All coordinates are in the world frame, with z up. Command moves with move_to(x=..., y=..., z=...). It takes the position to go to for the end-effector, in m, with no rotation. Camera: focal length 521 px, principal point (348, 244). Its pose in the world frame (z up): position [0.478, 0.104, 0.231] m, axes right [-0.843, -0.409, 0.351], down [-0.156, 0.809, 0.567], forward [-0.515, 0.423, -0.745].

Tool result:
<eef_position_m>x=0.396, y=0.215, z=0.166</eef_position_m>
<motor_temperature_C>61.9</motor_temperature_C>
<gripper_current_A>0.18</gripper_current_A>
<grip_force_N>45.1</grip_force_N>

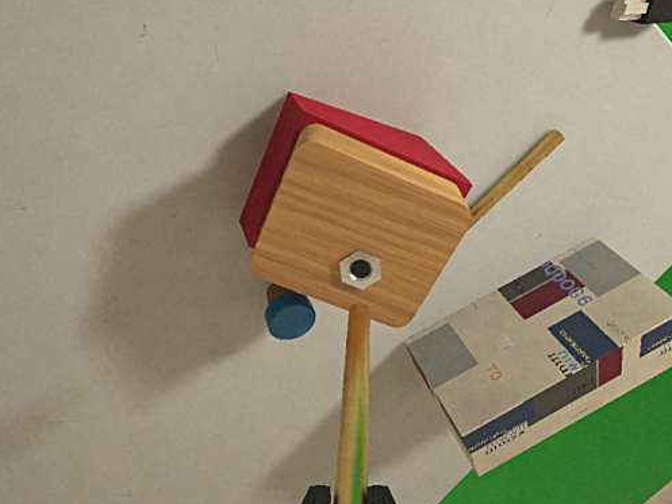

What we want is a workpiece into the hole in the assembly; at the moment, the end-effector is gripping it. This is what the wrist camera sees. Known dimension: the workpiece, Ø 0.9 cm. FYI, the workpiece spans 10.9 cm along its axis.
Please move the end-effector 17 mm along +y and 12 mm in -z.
move_to(x=0.396, y=0.232, z=0.154)
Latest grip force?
45.1 N
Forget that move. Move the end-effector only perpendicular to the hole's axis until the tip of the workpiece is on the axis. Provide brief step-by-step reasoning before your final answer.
Now at x=0.396, y=0.215, z=0.166
Move by x=0.003, y=-0.008, z=-0.001
x: 0.396 + 0.003 = 0.399
y: 0.215 - 0.008 = 0.207
z: 0.166 - 0.001 = 0.165
Answer: move_to(x=0.399, y=0.207, z=0.165)
